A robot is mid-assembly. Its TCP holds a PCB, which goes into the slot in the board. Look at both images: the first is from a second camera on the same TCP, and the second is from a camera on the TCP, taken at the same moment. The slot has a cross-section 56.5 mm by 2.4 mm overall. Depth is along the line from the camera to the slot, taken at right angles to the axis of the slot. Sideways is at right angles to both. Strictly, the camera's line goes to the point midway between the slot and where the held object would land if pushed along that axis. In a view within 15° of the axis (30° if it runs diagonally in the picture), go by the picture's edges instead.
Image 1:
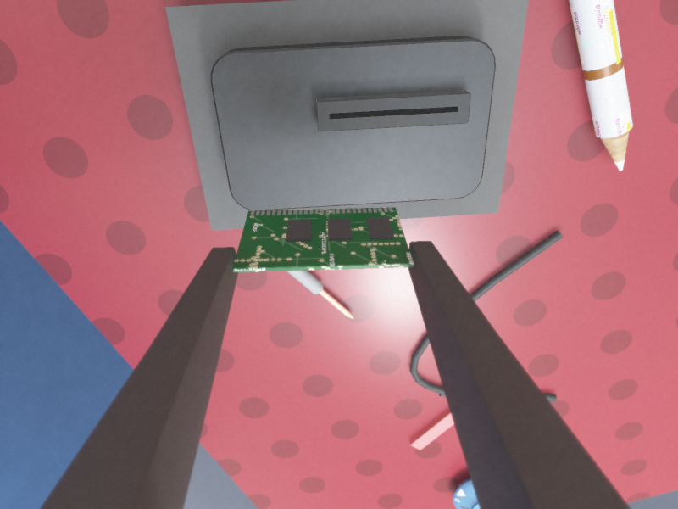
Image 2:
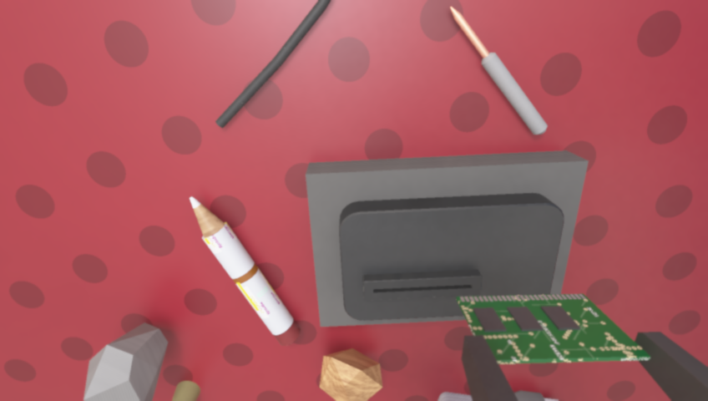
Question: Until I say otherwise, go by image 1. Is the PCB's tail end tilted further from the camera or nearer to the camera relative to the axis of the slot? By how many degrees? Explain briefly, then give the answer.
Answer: If it were straight, the PCB would be seen about 24° from end-on
It's seen about 27° from end-on
Its tail end leans 27 - 24 = 3° further from the camera, so its leading end points nearer to the camera
Answer: 3 degrees further
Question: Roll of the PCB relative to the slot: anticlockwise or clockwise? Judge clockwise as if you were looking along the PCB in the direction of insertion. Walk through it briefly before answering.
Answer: Across its leading end, its midline runs from [250, 212] to [393, 208]
Matched to the slot, that would run from [251, 214] to [393, 206]
So it's rolled about 2° clockwise
Answer: Clockwise
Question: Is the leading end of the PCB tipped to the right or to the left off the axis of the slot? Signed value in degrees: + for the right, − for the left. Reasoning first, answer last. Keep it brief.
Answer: Leading end at [322, 210]
30 mm back along its center line: [323, 253]
If it were straight, that would be at [323, 248]
The difference has a component of 2.0 px to the left
At about 3.06 px/mm, that's 2.0 / 3.06 = 0.7 mm
Its tail end leans asin(0.7 / 30) = 1° that way, so its leading end points to the right
Answer: 1
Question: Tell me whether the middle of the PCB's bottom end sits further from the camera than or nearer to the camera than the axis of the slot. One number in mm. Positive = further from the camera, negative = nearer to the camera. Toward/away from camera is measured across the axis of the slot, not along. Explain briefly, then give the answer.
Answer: Image 1: leading end at [322, 210], slot at [393, 112]
Image 2: leading end at [519, 296], slot at [422, 288]
Let g be the gap along the axis, d the offset away from image 1's camera, and s the offset to the right in image 1
s ≈ -38.5 mm
In image 1 it looks 13.3 mm out along the axis: 0.26 g + 0.9 d + 0.34 s = 13.3
In image 2 it looks 14.4 mm out along the axis: 0.6 g - 0.8 d - 0.03 s = 14.4
Solving: g = 44.2 mm, d = 16.6 mm
Answer: 16.6
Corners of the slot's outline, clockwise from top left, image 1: [329, 113], [457, 106], [457, 111], [329, 119]
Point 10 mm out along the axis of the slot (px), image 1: [397, 118]
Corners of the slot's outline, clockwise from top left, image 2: [373, 289], [472, 284], [472, 288], [373, 292]
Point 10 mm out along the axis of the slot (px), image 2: [426, 299]
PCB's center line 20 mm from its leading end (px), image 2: [542, 325]
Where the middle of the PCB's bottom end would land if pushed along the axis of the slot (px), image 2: [485, 247]
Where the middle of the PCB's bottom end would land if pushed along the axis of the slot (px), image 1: [321, 172]
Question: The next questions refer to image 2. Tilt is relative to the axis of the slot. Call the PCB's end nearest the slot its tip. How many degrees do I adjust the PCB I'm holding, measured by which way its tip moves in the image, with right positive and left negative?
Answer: 2°
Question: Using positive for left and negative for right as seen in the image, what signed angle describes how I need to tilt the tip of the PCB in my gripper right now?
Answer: -2°
